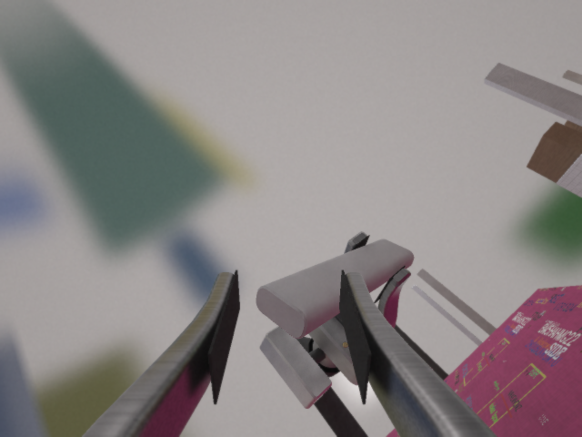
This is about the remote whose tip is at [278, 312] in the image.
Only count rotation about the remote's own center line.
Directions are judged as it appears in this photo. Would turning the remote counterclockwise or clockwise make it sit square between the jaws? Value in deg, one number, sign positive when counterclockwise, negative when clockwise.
-16
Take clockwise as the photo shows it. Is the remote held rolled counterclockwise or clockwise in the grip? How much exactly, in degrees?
counterclockwise, 16°
